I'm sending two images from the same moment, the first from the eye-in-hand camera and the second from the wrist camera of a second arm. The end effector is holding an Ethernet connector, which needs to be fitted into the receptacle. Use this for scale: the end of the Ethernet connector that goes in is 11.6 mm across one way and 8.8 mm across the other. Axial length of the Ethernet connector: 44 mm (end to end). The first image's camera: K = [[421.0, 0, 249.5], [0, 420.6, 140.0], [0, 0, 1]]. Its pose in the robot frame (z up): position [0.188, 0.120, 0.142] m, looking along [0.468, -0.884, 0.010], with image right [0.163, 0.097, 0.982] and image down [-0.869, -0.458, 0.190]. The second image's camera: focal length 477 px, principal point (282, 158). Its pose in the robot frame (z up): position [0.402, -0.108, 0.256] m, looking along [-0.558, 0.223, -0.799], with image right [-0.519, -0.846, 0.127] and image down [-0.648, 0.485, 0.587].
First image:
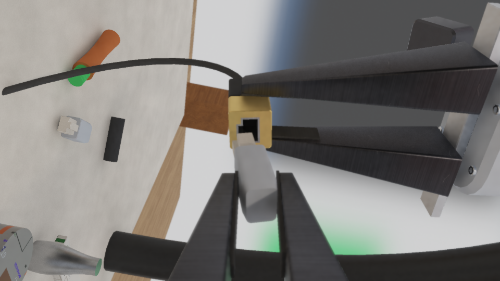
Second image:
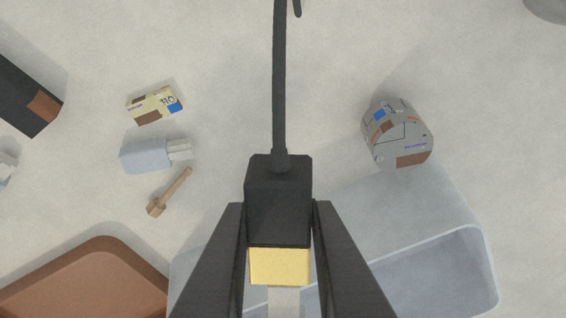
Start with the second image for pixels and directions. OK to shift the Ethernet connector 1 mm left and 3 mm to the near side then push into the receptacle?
No. Swing the Ethernet connector's back end 7° to the far side, pivoting on its tip. Then make that move, and guide it straight in.
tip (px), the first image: (244, 144)
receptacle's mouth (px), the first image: (250, 130)
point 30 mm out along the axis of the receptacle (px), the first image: (253, 166)
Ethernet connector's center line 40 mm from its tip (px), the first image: (260, 199)
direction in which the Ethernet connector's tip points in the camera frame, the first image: [-0.15, -0.50, 0.85]
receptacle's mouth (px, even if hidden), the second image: (280, 265)
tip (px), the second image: (284, 281)
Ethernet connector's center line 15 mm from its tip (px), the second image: (284, 314)
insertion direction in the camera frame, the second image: [-0.01, -0.87, -0.48]
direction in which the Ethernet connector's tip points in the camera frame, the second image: [0.00, -0.92, -0.38]
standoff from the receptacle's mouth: 11 mm
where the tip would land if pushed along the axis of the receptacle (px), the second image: (283, 259)
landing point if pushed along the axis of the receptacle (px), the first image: (243, 132)
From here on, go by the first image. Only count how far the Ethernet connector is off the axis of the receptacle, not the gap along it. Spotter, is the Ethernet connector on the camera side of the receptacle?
No
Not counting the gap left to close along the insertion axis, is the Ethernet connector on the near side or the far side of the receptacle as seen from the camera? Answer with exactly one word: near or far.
far
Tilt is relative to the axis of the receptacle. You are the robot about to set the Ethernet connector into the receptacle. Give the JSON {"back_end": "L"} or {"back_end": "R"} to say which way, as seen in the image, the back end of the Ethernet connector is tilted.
{"back_end": "R"}
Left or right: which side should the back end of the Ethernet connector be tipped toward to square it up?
Left
